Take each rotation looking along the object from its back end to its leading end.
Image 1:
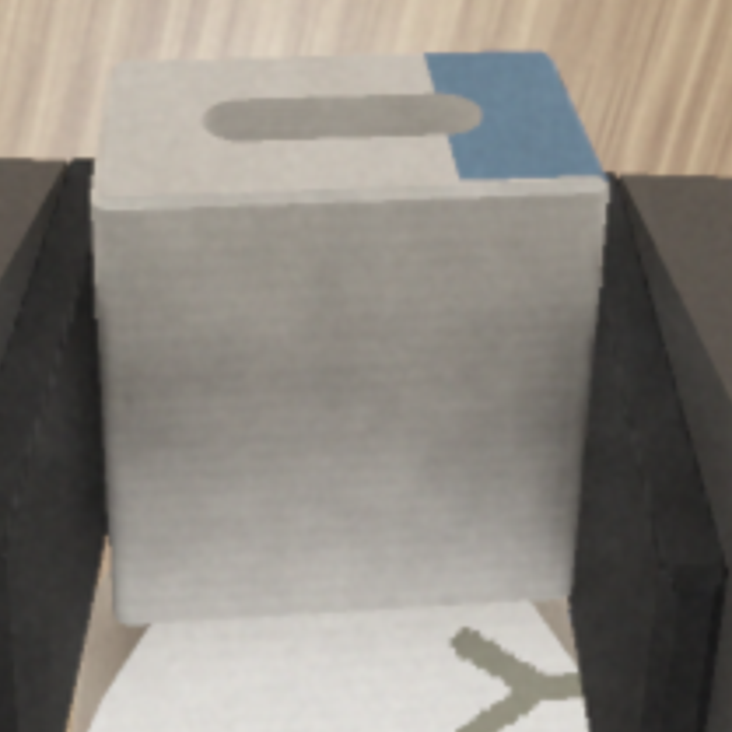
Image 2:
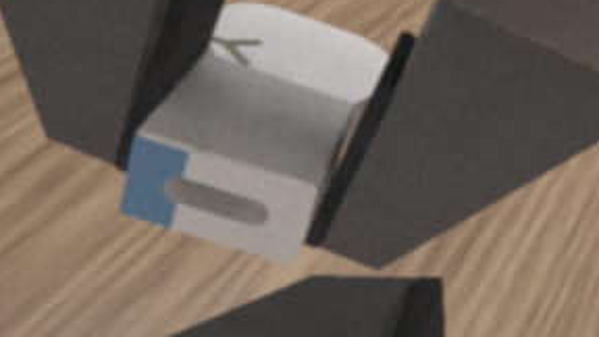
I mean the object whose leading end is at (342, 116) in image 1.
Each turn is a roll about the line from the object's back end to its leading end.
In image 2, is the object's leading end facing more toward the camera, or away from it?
toward
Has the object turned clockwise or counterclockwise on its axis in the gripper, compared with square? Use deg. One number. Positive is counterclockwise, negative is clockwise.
-5
